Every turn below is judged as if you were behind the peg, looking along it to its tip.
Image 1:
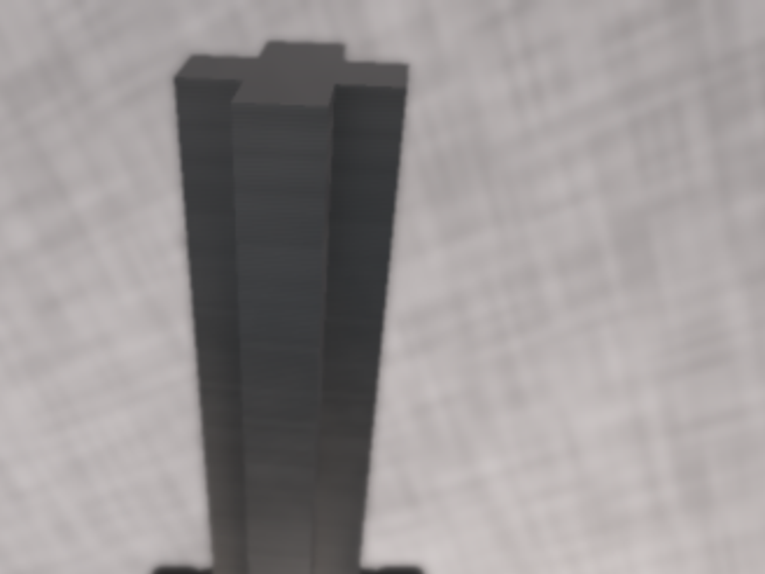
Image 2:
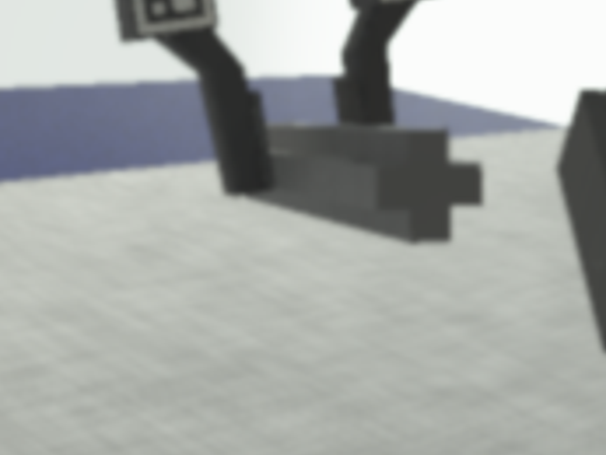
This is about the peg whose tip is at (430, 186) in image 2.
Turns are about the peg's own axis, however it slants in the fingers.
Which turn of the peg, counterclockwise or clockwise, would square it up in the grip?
Clockwise
